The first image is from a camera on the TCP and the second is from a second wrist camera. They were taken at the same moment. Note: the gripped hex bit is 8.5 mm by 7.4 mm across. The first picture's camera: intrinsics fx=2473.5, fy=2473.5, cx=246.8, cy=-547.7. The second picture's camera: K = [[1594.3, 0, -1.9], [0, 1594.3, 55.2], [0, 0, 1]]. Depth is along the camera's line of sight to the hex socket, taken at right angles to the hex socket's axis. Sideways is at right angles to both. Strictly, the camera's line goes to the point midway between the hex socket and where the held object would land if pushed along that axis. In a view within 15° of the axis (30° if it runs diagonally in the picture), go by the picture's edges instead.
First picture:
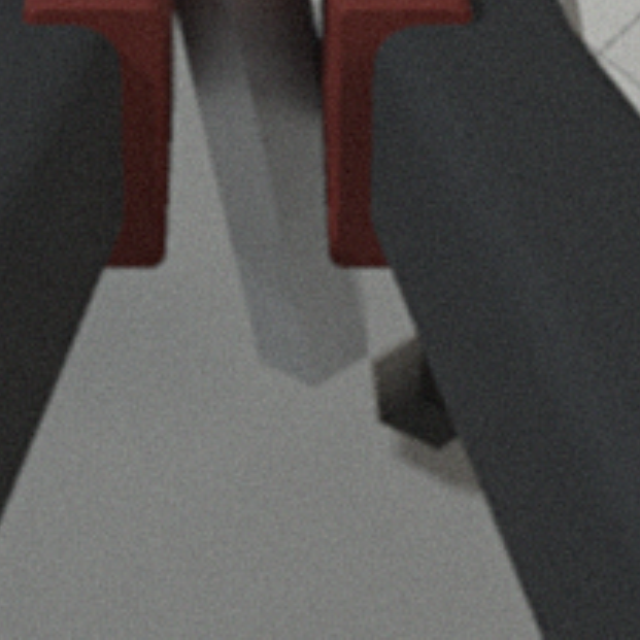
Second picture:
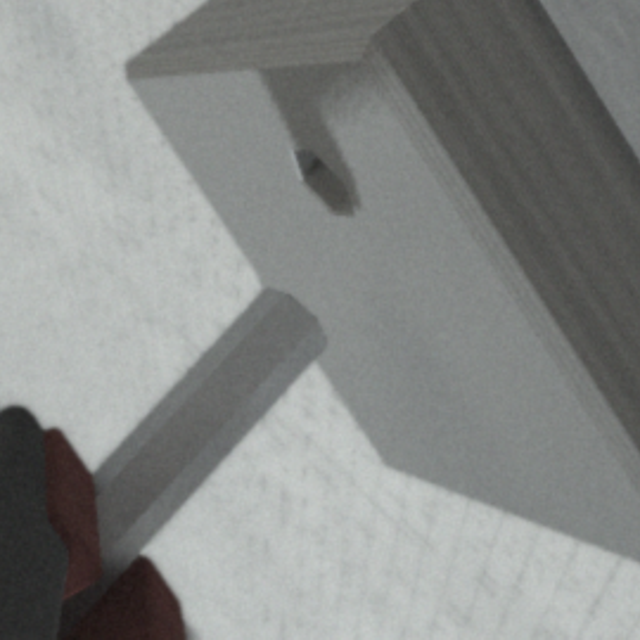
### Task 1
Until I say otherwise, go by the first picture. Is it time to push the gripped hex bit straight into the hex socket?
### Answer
Not yet. Tilt the gripped hex bit's back end 7° right, pivoting on its leading end. Roll it 3° counterclockwise, as seen from its back end. Move the gripped hex bit 8.4 mm right and 2.4 mm away from the camera. Then slide it straight in.
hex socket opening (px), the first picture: x=431, y=387
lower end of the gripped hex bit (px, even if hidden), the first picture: x=314, y=332
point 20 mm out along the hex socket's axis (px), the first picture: x=446, y=237
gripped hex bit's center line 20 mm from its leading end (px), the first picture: x=280, y=172
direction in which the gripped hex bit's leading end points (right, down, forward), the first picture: [0.12, 0.74, 0.66]
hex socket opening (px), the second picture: x=322, y=183
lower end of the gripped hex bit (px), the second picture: x=299, y=313
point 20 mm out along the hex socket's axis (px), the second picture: x=177, y=302
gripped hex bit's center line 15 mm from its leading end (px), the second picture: x=200, y=420
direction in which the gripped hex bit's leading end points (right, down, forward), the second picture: [0.70, -0.67, 0.24]
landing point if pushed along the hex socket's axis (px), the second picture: x=371, y=251
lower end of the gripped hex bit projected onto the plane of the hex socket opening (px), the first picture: x=311, y=407
